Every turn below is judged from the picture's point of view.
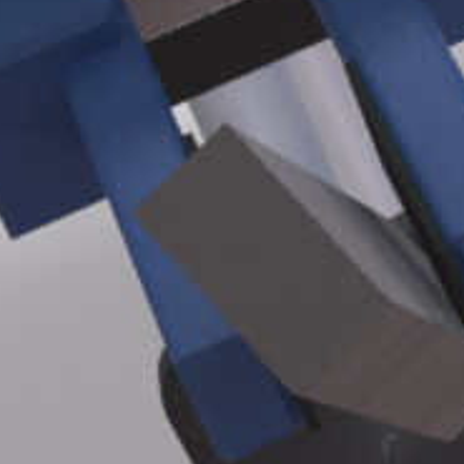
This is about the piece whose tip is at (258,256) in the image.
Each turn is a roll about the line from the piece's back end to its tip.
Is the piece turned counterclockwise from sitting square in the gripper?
yes
